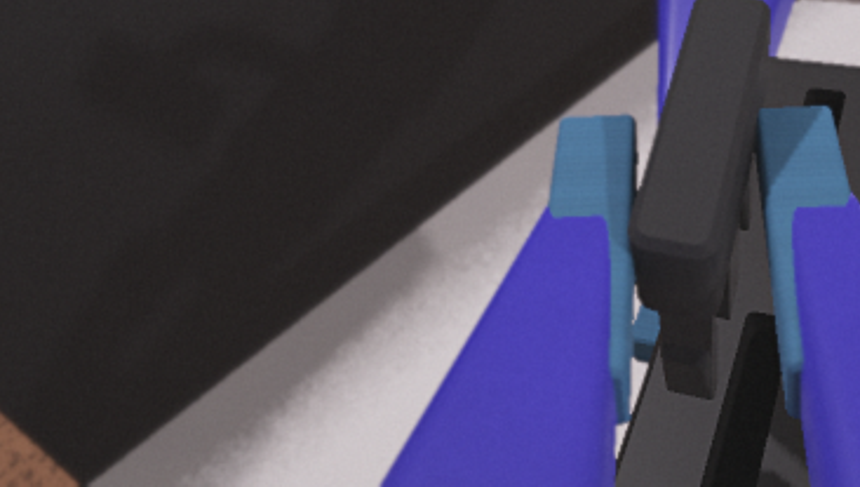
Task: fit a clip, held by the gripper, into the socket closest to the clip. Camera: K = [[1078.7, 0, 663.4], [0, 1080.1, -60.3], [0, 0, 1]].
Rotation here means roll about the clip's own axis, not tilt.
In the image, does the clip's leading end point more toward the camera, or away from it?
away
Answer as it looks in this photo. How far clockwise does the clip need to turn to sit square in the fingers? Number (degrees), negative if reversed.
-15
